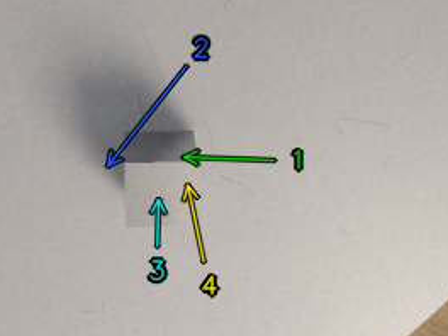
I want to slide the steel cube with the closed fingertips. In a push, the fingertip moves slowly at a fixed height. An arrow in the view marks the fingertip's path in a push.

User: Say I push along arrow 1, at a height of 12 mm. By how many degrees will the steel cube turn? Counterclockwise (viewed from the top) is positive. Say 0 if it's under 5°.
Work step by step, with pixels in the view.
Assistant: The push goes from [274, 160] to [184, 157].
In the view, it goes mostly left.
The center of mass is at [159, 178].
The push's line passes above the center of mass.
Pushing left, above the center of mass, turns it counterclockwise.
Answer: 23
